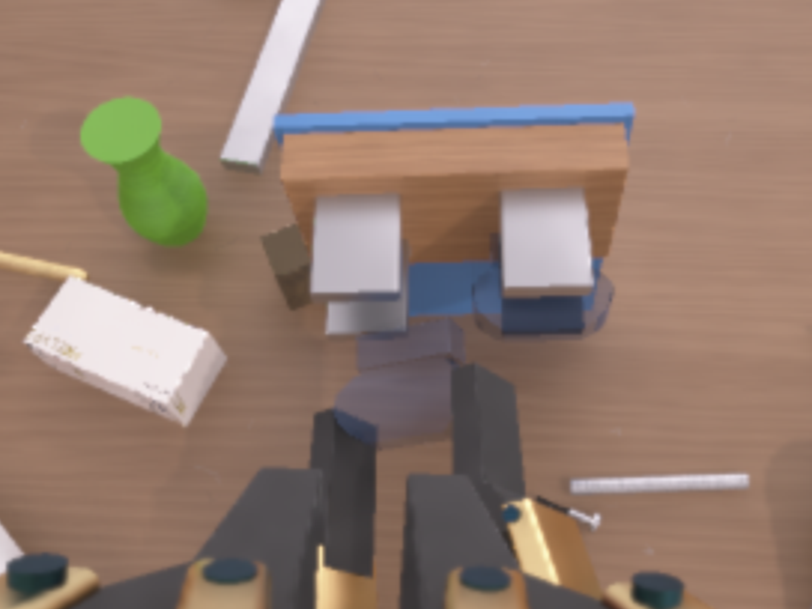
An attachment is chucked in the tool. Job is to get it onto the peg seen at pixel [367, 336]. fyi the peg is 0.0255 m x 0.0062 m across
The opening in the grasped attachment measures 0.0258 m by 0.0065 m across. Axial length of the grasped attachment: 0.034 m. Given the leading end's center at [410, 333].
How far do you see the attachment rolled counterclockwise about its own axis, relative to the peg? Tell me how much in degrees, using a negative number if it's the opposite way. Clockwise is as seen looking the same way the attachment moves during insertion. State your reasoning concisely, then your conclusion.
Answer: Across its leading end, its midline runs from [366, 342] to [457, 324]
Matched to the peg, that would run from [359, 334] to [462, 331]
So it's rolled about 22° counterclockwise
So: 22
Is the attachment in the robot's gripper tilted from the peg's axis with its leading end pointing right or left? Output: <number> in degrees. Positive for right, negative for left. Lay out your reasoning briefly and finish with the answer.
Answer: Leading end at [410, 333]
30 mm back along its center line: [410, 427]
If it were straight, that would be at [410, 425]
The difference has a component of 0.1 px right
At about 3.42 px/mm, that's 0.1 / 3.42 = 0.0 mm
Its rear end leans asin(0.0 / 30) = 0° that way
So: 0
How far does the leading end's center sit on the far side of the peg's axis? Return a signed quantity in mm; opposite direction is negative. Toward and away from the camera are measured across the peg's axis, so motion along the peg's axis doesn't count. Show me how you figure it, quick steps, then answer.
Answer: Leading end at [410, 333], peg at [367, 336]
Gap along the axis ≈ 1.8 mm
Pushed straight on, it lands at [410, 328]
Its miss has a component of 9.0 px to the near side
Scale that way ≈ 1.39 px/mm
Offset = 9.0 / 1.39 = 6.5 mm
So: -6.5
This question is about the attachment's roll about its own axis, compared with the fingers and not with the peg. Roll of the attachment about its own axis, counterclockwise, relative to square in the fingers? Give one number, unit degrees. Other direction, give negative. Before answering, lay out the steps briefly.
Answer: Across its leading end, its midline runs from [366, 342] to [457, 324]
Square in the fingers, that would run from [371, 345] to [452, 320]
So it's rolled about 11° clockwise
So: -11
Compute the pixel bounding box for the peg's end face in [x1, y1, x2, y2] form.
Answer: [325, 330, 409, 341]
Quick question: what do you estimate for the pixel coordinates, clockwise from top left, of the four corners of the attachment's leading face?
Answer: [356, 335], [448, 316], [465, 331], [375, 348]
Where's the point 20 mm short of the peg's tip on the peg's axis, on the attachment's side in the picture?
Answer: [366, 395]
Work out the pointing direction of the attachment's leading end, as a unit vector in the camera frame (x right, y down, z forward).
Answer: [-0.02, -0.93, 0.37]
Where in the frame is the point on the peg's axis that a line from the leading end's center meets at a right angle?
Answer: [367, 341]
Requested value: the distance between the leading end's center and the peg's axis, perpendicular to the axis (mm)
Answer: 14.7
